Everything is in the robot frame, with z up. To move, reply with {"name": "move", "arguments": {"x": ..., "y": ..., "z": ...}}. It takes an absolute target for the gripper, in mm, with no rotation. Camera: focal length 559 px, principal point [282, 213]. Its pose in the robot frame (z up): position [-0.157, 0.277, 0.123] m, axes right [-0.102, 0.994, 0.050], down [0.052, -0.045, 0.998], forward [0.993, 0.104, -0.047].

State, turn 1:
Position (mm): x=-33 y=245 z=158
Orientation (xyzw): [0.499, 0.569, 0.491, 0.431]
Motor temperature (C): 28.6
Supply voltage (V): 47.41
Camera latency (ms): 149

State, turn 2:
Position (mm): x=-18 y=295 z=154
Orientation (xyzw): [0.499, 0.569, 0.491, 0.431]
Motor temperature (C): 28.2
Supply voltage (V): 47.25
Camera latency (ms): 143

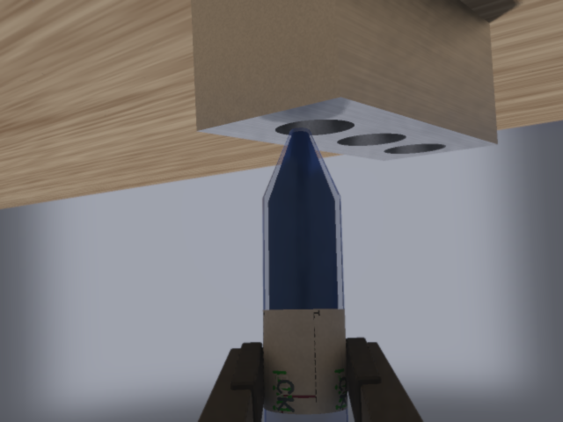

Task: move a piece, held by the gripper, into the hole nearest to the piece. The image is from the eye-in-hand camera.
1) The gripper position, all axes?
x=-18 y=295 z=154
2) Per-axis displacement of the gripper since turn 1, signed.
x=15 y=50 z=-4
